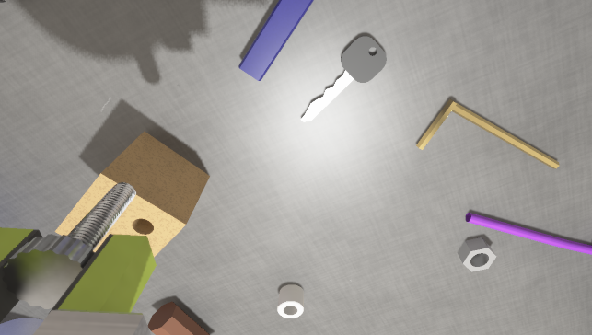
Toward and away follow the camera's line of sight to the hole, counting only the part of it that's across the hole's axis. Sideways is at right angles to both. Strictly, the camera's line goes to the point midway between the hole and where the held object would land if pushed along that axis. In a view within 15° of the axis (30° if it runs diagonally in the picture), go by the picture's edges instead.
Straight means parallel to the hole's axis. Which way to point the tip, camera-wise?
Toward the camera.

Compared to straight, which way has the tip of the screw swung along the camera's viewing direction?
Away from the camera

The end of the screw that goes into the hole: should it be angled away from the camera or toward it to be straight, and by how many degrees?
Toward the camera, 7°

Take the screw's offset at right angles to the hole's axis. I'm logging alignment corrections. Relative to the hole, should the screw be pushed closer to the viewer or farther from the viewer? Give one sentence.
It should be pushed farther from the viewer.
